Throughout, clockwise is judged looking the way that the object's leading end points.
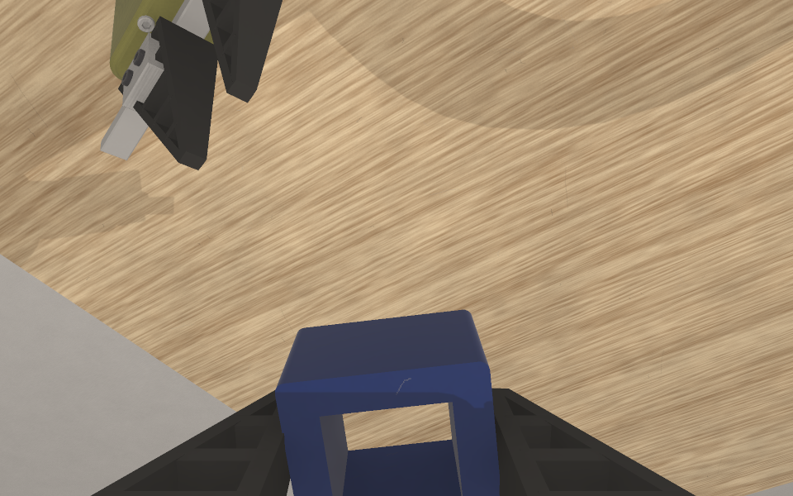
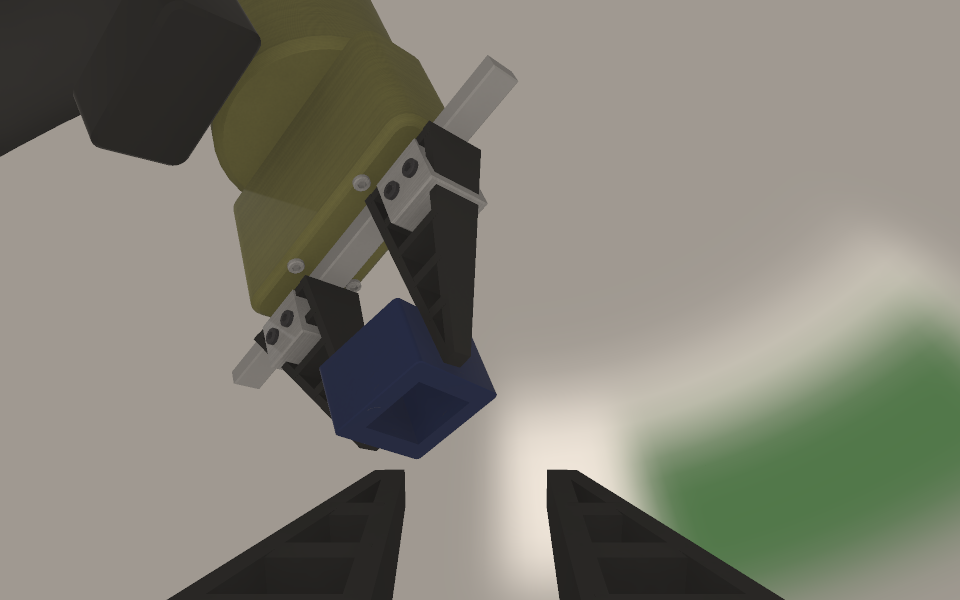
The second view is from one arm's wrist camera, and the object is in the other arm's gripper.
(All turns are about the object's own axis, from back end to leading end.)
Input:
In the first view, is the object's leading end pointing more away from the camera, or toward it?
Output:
away

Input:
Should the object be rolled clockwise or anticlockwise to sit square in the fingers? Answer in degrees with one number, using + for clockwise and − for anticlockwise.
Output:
+7
